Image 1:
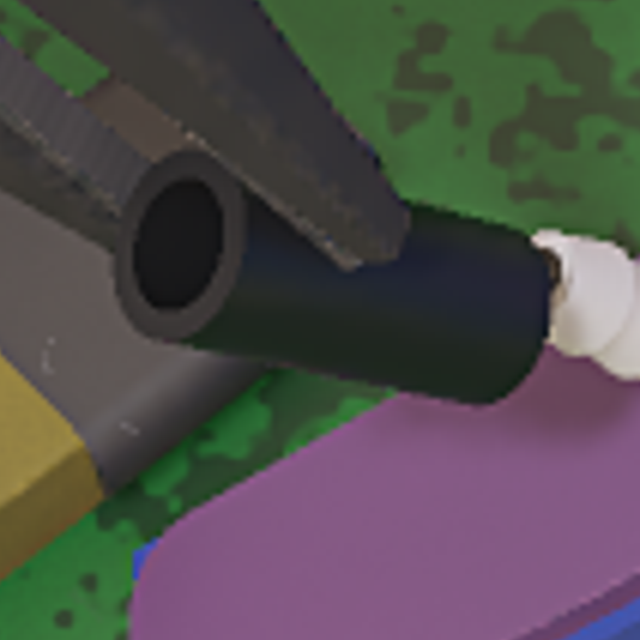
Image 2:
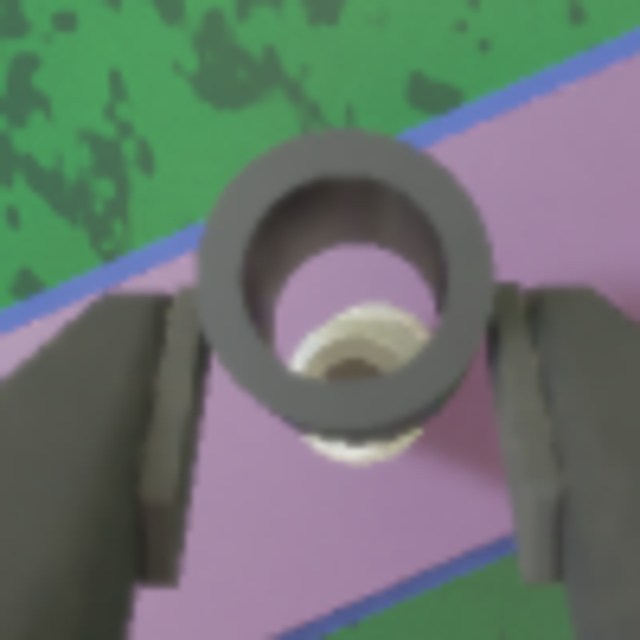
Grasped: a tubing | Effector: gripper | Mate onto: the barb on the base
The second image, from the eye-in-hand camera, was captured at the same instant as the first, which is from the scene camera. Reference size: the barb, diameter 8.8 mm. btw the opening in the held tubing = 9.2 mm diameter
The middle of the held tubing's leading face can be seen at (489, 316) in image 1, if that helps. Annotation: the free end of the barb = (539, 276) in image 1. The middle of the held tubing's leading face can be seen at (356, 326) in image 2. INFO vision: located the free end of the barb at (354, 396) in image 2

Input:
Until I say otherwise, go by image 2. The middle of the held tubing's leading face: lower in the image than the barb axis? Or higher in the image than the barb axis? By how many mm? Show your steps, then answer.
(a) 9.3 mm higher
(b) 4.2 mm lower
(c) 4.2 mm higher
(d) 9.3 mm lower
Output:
Leading end at (356, 326), barb at (354, 396)
Gap along the axis ≈ 4.1 mm
Pushed straight on, it lands at (360, 323)
Its miss has a component of 73.3 px toward the top of the picture
Scale that way ≈ 17.38 px/mm
Offset = 73.3 / 17.38 = 4.2 mm
=> c

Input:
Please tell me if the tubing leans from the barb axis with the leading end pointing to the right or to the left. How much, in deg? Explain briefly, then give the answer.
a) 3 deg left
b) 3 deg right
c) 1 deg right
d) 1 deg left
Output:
Leading end at (356, 326)
20 mm back along its center line: (348, 296)
If it were straight, that would be at (330, 347)
The difference has a component of 18.4 px to the right
At about 20.71 px/mm, that's 18.4 / 20.71 = 0.9 mm
Its back end leans asin(0.9 / 20) = 3° that way, so its leading end points to the left
=> a

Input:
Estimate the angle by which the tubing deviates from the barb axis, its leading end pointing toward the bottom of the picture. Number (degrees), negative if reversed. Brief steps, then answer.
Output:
Leading end at (356, 326)
20 mm back along its center line: (348, 296)
If it were straight, that would be at (330, 347)
The difference has a component of 50.6 px toward the top of the picture
At about 20.84 px/mm, that's 50.6 / 20.84 = 2.4 mm
Its back end leans asin(2.4 / 20) = 7° that way, so its leading end points toward the bottom of the picture
=> 7

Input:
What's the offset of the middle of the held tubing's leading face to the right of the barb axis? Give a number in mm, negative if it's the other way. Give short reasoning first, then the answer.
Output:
Leading end at (356, 326), barb at (354, 396)
Gap along the axis ≈ 4.1 mm
Pushed straight on, it lands at (360, 323)
Its miss has a component of 6.2 px to the right
Scale that way ≈ 17.26 px/mm
Offset = 6.2 / 17.26 = 0.4 mm
=> 0.4
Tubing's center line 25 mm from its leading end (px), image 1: (231, 256)
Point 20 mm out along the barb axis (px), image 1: (354, 194)
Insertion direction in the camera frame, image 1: [0.58, 0.32, 0.75]
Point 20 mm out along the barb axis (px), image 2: (328, 427)
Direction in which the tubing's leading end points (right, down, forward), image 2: [0.01, 0.18, 0.98]
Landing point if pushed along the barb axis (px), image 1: (526, 331)
